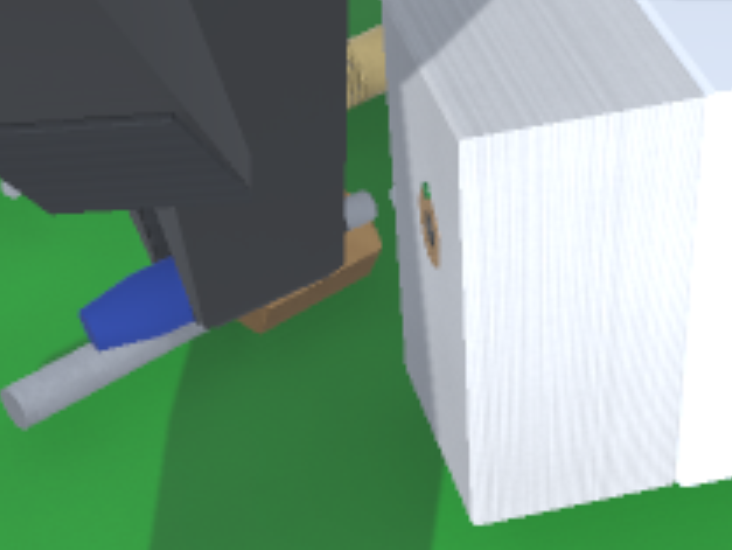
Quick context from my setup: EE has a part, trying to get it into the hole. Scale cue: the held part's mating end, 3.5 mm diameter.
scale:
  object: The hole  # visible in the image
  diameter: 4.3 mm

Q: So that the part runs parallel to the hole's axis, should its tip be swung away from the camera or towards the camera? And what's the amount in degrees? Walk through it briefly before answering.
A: If it were straight, the part would be seen about 80° from end-on
It's seen about 72° from end-on
Its rear end leans 80 - 72 = 8° towards the camera, so its tip points away from the camera
=> 8° towards
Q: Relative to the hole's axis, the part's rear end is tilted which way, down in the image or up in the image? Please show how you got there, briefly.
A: Tip at (372, 203)
30 mm back along its center line: (137, 309)
If it were straight, that would be at (113, 249)
The difference has a component of 62.5 px down in the image
At about 9.35 px/mm, that's 62.5 / 9.35 = 6.7 mm
Its rear end leans asin(6.7 / 30) = 13° that way, so its tip points up in the image
=> down
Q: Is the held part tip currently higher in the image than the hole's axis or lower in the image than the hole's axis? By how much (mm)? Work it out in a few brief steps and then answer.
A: Tip at (372, 203), hole at (429, 228)
Gap along the axis ≈ 6.7 mm
Pushed straight in, it lands at (428, 192)
Its miss has a component of 34.9 px up in the image
Scale that way ≈ 8.97 px/mm
Offset = 34.9 / 8.97 = 3.9 mm
=> 3.9 mm higher
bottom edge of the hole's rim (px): (433, 246)
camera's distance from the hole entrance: 21.5 cm
